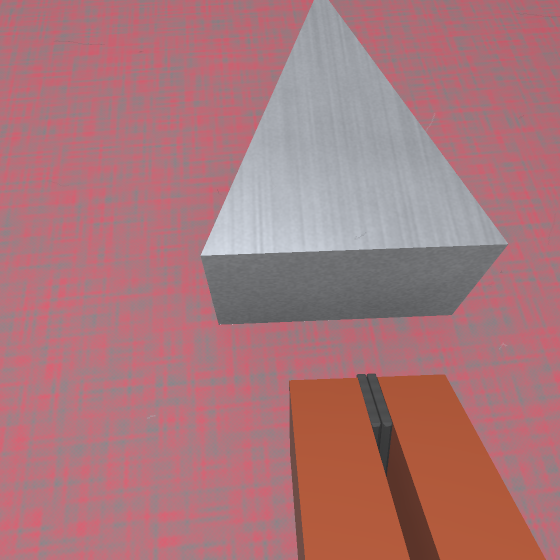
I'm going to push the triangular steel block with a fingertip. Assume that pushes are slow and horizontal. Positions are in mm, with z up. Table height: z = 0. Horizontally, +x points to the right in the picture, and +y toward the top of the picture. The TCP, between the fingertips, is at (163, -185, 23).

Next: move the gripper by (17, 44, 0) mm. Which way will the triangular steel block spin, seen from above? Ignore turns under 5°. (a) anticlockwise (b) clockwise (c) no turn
a
